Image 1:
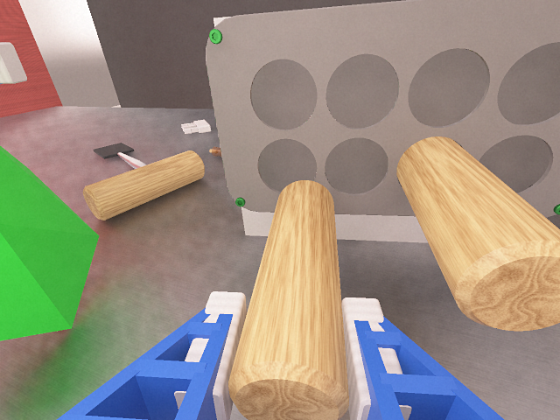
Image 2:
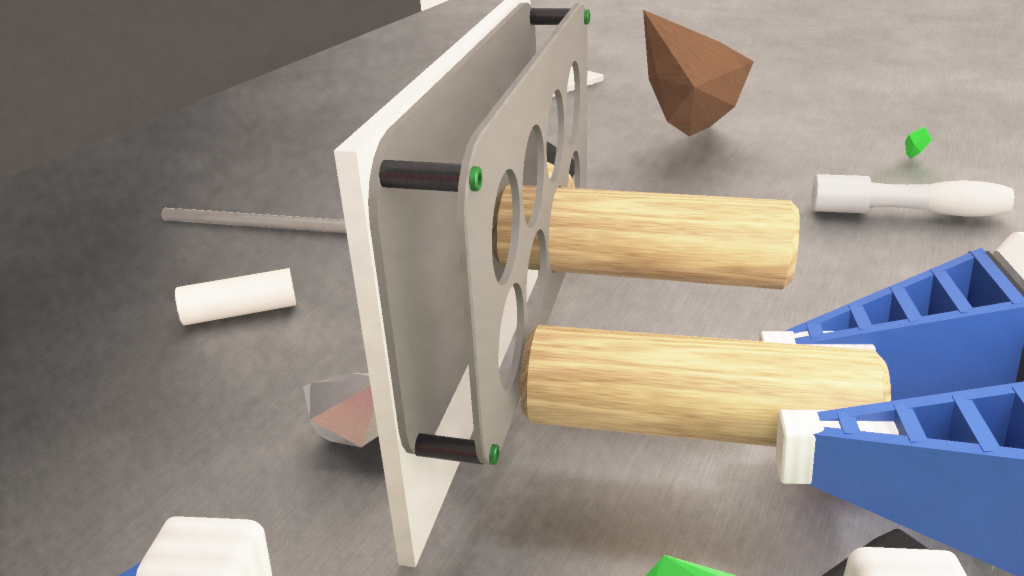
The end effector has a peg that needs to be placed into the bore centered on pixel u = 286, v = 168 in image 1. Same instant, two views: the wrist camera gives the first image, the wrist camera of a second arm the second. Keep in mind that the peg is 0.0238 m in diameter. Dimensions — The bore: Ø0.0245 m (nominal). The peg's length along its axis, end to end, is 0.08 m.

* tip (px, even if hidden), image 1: (305, 203)
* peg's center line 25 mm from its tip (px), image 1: (302, 237)
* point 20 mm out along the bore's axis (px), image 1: (279, 189)
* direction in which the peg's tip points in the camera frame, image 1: [0.12, -0.50, 0.86]
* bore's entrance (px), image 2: (511, 336)
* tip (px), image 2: (527, 373)
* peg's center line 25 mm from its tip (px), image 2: (631, 382)
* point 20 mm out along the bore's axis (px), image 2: (599, 345)
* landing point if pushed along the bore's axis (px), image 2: (521, 372)
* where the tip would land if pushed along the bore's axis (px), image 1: (305, 201)
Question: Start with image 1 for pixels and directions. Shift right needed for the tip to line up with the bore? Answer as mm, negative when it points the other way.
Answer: -11.1
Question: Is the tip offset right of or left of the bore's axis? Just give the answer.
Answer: right
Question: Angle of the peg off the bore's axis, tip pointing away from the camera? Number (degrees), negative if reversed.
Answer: 1
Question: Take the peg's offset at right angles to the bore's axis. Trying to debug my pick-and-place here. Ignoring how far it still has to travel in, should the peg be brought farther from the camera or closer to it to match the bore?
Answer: Closer
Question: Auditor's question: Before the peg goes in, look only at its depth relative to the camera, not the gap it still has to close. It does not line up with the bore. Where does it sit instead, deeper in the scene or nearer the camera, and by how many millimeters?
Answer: Deeper in the scene, 13.2 mm
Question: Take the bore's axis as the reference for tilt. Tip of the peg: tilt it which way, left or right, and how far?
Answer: 2° to the right
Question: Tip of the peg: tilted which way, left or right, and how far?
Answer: 2° to the left
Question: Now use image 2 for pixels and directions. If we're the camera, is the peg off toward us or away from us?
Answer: away from us
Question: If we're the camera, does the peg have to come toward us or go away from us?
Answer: toward us
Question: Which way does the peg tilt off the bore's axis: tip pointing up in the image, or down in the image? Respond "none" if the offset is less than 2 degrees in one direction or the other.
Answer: none
